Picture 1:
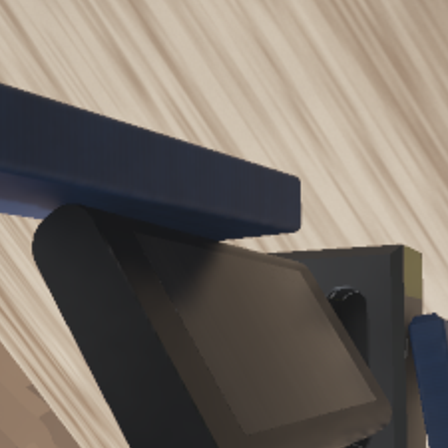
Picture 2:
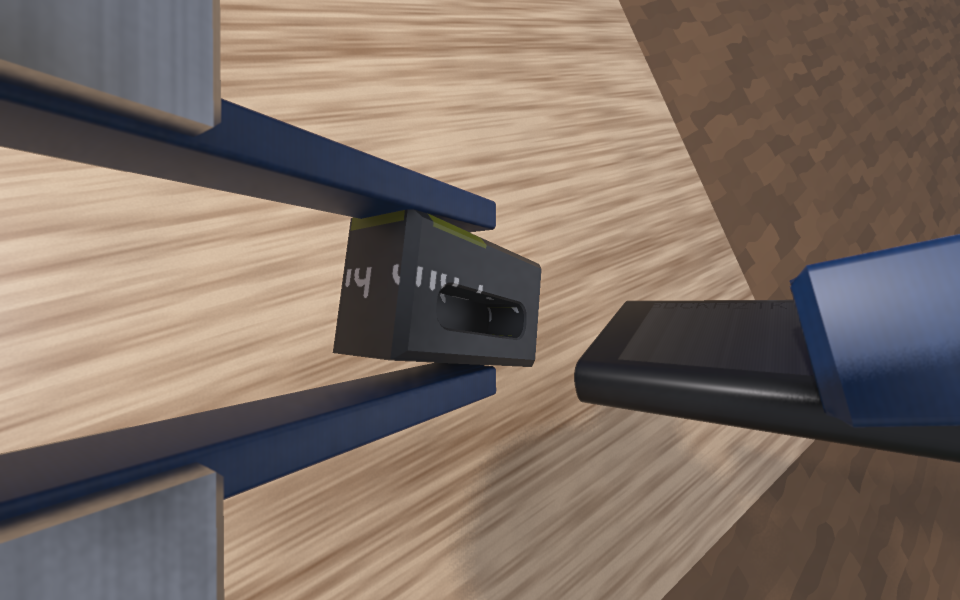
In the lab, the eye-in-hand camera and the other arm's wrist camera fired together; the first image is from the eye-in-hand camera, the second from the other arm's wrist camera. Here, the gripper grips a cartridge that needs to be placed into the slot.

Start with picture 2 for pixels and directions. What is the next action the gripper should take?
Turn the cartridge 31° clockwise, as seen from its tail end. Shift the cartridge 4.3 mm up in the image and 3.4 mm toward the camera. Then push it straight in.
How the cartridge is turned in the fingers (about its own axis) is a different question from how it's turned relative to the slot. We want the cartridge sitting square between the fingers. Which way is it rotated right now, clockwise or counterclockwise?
Right now it's rotated counterclockwise, by 31°.
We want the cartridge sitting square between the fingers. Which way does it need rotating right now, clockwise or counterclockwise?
It needs rotating clockwise, by 31°.
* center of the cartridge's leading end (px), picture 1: (329,347)
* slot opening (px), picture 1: (345,370)
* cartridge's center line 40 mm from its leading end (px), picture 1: (178,351)
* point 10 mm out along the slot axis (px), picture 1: (325,373)
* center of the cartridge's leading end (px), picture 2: (607,345)
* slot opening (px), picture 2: (488,314)
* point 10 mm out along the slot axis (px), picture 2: (537,315)
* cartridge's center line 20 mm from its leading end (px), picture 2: (769,355)
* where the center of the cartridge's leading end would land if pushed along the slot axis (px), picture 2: (498,338)
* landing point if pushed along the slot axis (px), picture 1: (370,346)
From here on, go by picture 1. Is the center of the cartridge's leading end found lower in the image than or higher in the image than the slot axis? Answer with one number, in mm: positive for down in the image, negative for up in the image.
-3.5
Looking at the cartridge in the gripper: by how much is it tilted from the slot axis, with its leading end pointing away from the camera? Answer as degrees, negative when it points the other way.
0
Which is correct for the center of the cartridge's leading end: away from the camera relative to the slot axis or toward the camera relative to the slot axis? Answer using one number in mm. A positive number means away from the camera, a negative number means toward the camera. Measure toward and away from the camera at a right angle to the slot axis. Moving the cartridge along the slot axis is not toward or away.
-4.3
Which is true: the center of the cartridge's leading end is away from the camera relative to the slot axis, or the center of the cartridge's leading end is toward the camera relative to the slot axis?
toward
